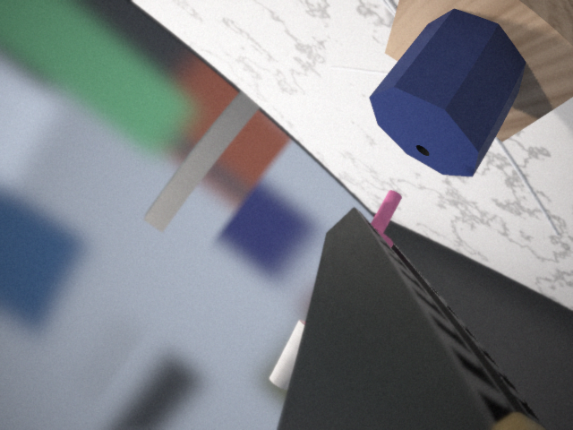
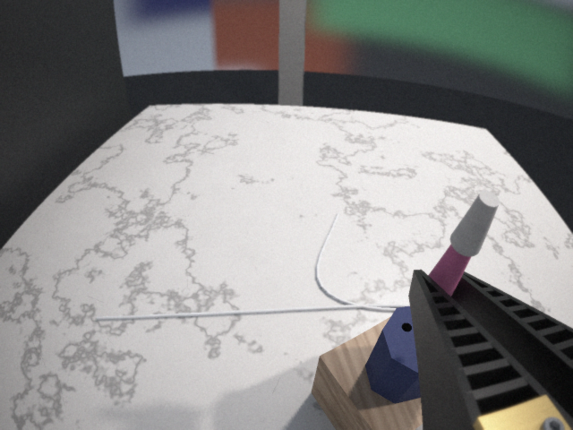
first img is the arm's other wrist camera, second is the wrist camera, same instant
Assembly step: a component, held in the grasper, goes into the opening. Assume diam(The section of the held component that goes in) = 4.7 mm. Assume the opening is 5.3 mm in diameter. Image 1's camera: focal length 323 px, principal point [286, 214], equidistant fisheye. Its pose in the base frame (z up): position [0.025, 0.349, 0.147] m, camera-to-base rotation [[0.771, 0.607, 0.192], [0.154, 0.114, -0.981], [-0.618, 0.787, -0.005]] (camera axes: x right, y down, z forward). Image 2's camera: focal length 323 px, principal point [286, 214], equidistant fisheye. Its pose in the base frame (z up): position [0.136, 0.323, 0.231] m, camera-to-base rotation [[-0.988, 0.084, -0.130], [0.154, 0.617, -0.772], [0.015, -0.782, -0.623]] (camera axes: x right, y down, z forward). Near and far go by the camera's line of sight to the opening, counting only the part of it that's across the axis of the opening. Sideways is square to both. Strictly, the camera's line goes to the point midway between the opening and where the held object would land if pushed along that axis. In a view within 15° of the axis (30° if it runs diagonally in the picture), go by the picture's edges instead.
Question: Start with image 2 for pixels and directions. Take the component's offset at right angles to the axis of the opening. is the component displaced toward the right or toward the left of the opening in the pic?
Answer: toward the right
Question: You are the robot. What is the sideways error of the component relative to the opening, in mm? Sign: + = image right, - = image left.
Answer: +2.8 mm
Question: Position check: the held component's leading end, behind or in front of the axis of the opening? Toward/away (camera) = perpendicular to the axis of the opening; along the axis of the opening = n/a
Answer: in front
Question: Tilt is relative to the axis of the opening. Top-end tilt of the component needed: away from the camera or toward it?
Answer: The top end needs tilting 8° away from the camera.
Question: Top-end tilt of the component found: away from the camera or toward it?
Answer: The top end is tilted 8° toward the camera.
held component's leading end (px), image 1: [395, 194]
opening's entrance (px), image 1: [422, 150]
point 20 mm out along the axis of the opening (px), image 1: [389, 197]
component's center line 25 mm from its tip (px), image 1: [355, 265]
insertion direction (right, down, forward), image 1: [0.62, -0.79, 0.01]
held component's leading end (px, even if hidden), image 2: [423, 310]
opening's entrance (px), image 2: [406, 327]
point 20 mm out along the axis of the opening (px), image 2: [419, 302]
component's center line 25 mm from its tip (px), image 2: [443, 279]
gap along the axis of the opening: 18.7 mm
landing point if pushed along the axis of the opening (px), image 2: [410, 332]
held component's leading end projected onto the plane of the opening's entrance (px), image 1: [427, 148]
